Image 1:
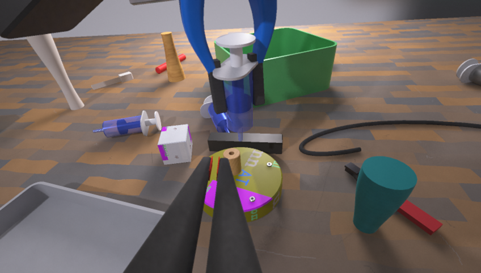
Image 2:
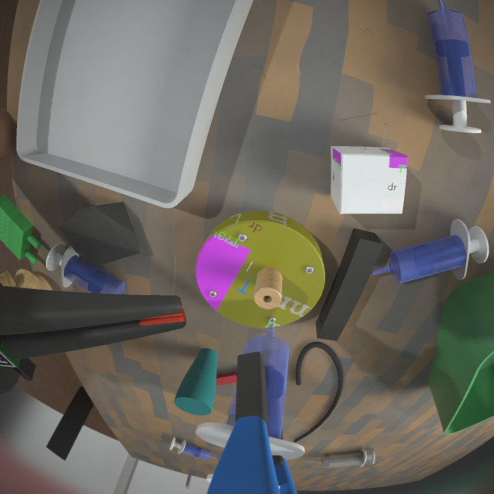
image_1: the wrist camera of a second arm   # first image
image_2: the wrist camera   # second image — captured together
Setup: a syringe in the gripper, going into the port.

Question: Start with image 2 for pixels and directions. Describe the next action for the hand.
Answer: Tilt the syringe's tail end 2° right, pivoting on its leading end. Move the syringe 2.8 mm left and 7.8 mm to the near side. Then guide it straight in.
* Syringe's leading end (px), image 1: [240, 140]
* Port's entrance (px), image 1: [231, 153]
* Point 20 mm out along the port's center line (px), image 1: [229, 132]
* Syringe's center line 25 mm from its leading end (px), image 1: [239, 112]
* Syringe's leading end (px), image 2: [270, 326]
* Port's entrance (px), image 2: [267, 299]
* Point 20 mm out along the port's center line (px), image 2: [264, 329]
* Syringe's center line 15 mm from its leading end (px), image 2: [267, 351]
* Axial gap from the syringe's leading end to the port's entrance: 10.3 mm
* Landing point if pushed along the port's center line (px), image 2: [272, 311]
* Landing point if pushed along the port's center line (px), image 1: [241, 150]
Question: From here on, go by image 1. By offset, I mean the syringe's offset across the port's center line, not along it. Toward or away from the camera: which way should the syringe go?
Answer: Toward the camera
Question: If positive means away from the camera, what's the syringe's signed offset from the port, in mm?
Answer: +2.3 mm
